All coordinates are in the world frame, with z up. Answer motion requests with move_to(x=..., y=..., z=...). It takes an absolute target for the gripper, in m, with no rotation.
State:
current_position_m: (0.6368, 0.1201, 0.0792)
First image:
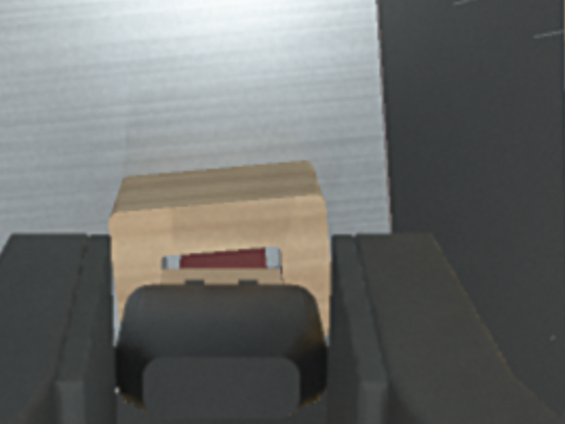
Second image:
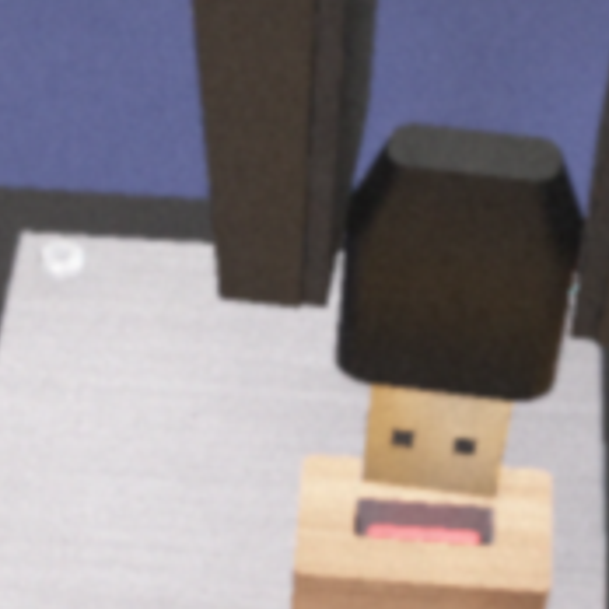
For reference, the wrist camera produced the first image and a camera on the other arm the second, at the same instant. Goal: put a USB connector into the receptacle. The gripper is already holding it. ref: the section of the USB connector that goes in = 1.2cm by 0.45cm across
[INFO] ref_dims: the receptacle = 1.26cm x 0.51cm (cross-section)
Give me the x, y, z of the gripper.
(0.6368, 0.1201, 0.0792)
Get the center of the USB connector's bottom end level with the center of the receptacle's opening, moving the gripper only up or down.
move_to(x=0.6368, y=0.1201, z=0.0735)
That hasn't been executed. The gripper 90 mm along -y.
move_to(x=0.6368, y=0.0301, z=0.0792)
